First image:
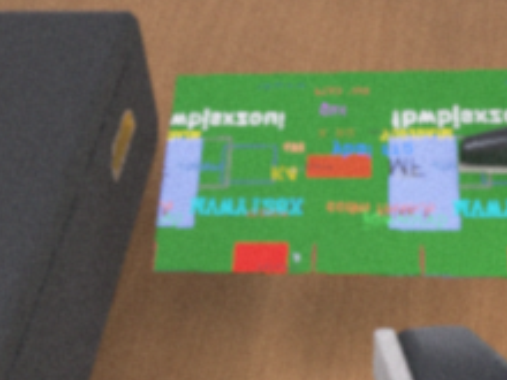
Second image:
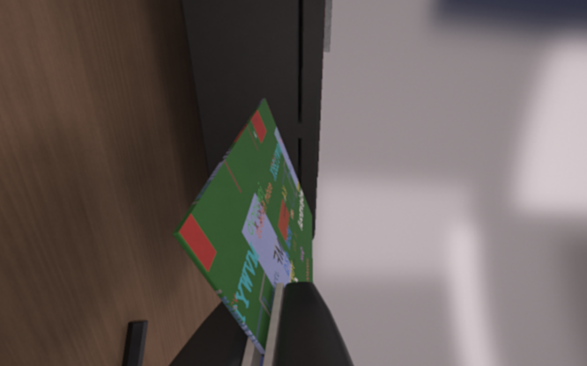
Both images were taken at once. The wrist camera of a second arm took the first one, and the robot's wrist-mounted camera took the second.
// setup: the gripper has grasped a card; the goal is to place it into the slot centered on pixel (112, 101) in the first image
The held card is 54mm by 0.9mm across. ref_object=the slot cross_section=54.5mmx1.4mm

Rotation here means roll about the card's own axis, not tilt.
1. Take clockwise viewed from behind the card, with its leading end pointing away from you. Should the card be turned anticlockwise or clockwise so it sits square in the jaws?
Clockwise

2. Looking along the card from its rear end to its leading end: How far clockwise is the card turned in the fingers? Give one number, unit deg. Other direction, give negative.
-12
